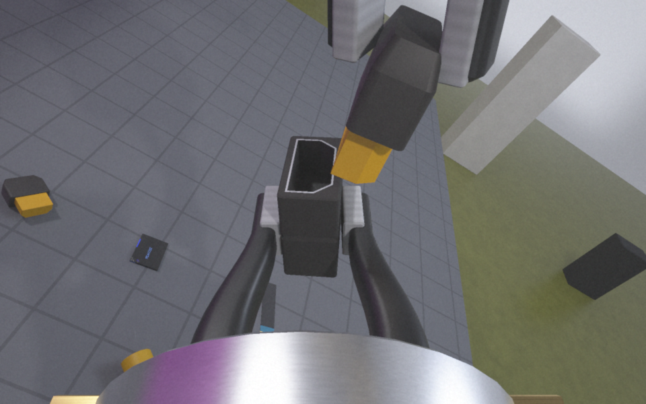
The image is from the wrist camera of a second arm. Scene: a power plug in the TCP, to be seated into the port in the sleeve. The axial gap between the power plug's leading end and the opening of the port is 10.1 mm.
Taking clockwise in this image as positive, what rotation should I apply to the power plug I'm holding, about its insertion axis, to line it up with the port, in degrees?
-7°

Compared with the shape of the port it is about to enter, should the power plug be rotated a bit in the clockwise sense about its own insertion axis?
No

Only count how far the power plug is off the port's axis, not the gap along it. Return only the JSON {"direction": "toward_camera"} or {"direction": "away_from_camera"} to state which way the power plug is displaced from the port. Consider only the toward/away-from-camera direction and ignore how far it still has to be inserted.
{"direction": "toward_camera"}

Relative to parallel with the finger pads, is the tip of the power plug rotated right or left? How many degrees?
Left, 17 degrees

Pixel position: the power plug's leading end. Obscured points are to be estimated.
(357, 157)

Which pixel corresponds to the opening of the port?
(312, 164)

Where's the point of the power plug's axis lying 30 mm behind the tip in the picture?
(411, 44)

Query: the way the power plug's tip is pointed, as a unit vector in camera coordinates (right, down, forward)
[-0.32, 0.71, 0.63]

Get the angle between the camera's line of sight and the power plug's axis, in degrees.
58 degrees

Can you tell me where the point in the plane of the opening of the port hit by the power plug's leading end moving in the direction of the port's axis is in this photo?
(355, 188)
